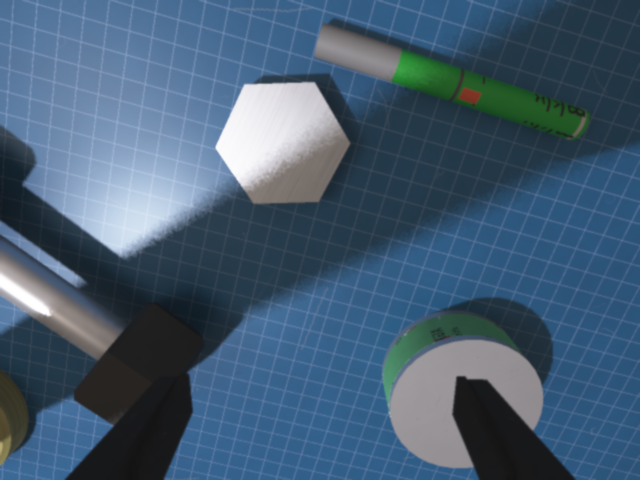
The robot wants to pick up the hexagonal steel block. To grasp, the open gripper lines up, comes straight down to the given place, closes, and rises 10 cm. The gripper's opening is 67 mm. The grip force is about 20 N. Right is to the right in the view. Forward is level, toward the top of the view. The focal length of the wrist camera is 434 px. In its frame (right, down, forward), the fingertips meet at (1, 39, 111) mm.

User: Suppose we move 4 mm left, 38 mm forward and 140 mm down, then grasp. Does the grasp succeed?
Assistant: No

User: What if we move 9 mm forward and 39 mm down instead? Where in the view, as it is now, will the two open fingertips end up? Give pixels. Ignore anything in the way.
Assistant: (223, 298) and (423, 299)

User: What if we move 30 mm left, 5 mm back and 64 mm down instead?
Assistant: (163, 301) and (330, 303)

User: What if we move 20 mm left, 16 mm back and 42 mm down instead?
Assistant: (174, 356) and (359, 358)

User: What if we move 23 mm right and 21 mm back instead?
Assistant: (282, 460) and (530, 462)

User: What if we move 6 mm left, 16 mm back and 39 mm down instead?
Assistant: (212, 363) and (402, 364)

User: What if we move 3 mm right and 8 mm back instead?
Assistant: (204, 417) and (461, 420)

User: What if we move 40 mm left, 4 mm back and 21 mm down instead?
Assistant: (83, 361) and (302, 363)
